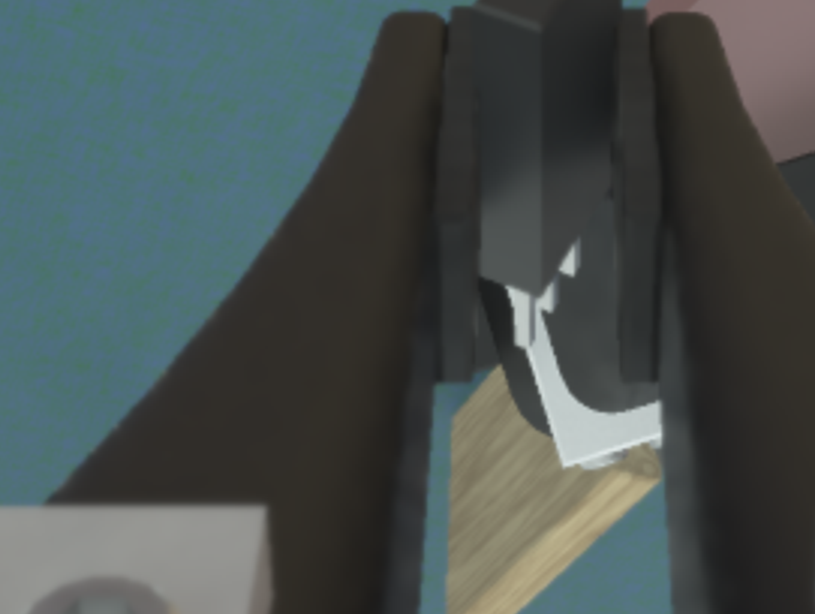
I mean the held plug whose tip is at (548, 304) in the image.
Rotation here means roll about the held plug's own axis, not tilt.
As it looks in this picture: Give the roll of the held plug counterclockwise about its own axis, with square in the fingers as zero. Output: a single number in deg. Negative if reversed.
-26
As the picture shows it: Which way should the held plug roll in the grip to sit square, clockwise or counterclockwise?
Counterclockwise
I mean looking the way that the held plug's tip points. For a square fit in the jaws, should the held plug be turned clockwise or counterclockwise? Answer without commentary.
Counterclockwise
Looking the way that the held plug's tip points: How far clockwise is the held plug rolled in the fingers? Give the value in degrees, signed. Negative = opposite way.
26
